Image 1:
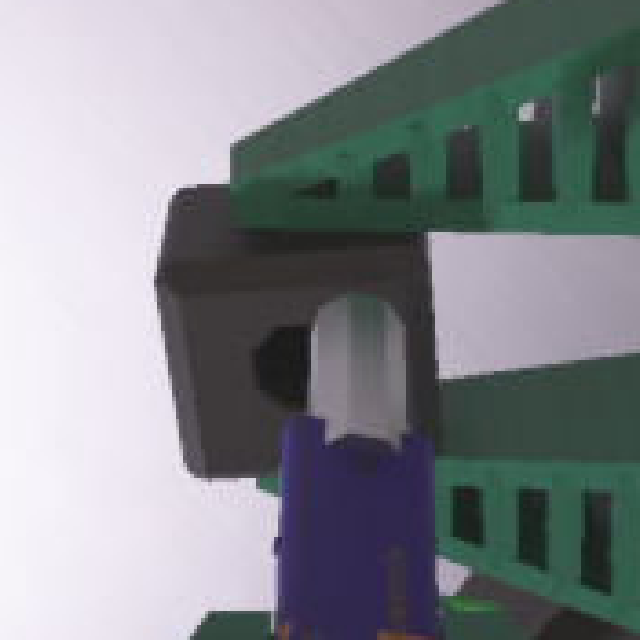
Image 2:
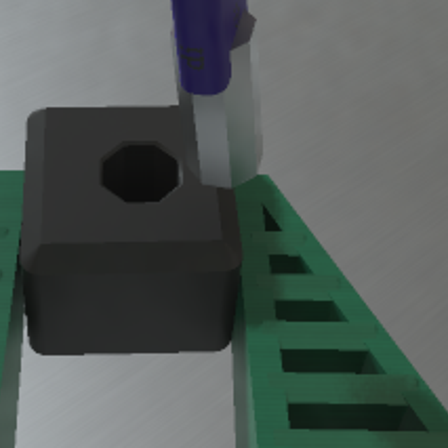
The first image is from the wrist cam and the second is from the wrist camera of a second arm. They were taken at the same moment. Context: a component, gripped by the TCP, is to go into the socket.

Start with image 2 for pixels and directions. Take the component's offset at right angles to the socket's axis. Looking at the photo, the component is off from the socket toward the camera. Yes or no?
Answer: Yes
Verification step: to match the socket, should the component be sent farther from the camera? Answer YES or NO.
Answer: YES
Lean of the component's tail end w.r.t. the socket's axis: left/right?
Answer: left
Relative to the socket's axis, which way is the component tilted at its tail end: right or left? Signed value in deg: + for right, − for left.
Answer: -7.3
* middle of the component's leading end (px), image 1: (357, 327)
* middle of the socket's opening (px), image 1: (302, 368)
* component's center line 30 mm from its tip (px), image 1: (357, 571)
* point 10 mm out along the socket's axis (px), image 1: (298, 426)
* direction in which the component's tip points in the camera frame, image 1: [-0.03, -0.66, 0.75]
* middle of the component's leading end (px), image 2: (225, 161)
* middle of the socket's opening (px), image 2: (141, 171)
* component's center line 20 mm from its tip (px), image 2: (212, 16)
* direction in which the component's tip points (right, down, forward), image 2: [0.12, 0.71, 0.69]
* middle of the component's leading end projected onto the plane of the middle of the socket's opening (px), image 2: (219, 210)
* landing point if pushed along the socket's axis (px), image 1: (358, 283)
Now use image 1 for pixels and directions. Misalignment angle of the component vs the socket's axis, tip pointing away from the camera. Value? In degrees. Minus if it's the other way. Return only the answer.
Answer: -7.3
